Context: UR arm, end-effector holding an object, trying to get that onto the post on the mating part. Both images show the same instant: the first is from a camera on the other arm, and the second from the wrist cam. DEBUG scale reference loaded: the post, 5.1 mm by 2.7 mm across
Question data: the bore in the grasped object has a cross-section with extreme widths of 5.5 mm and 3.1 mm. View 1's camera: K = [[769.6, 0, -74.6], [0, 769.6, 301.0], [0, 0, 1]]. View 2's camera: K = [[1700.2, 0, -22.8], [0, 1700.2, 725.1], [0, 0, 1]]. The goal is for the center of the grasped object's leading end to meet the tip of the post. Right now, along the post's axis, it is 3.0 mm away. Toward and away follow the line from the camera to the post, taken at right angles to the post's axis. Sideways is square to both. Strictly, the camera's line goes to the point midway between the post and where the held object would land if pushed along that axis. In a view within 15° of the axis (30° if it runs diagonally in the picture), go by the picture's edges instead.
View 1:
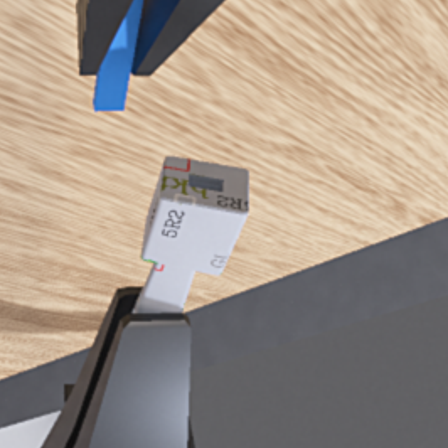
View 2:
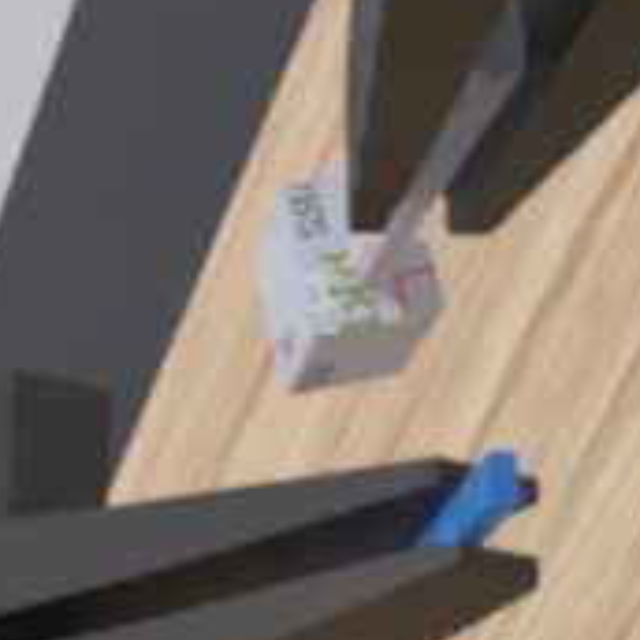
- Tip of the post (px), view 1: (108, 106)
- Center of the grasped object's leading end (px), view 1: (205, 182)
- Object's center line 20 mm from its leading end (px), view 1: (175, 265)
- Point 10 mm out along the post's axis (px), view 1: (101, 151)
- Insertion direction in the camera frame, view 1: [-0.05, -0.63, -0.77]
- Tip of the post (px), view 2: (503, 476)
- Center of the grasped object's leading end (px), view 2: (328, 317)
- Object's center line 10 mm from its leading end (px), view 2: (350, 271)
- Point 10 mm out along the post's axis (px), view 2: (537, 436)
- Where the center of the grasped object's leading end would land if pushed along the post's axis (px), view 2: (322, 331)
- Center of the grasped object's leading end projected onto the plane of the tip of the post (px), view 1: (210, 168)
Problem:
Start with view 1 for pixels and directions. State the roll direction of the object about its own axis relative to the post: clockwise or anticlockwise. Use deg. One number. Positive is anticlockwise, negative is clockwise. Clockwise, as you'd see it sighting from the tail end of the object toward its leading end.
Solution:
+14
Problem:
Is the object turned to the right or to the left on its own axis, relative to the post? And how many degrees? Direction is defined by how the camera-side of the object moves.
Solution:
Left, 14°
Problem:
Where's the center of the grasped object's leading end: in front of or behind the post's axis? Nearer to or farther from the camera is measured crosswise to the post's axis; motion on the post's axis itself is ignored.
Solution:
In front
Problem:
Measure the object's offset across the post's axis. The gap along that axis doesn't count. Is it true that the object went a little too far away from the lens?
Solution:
No
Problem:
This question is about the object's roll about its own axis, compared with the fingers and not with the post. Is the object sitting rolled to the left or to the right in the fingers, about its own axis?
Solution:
Left
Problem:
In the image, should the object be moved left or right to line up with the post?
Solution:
Left
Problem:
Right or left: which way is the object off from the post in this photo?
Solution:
It's off to the right.
